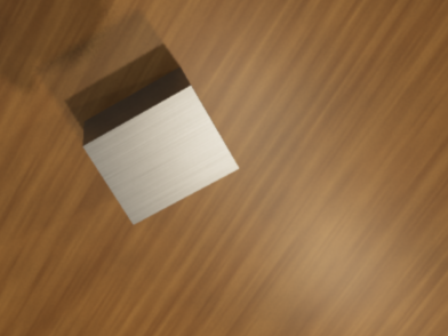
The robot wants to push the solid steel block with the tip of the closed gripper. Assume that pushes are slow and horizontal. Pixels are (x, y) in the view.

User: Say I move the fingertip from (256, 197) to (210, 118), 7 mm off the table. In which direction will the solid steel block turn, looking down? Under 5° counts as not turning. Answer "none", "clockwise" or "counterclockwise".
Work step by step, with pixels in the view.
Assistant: In the view, it goes mostly up.
The center of mass is at (157, 143). Projected to the push's height, it's at (155, 137).
The push's line passes right of the center of mass.
Pushing up, right of the center of mass, turns it counterclockwise.
Answer: counterclockwise
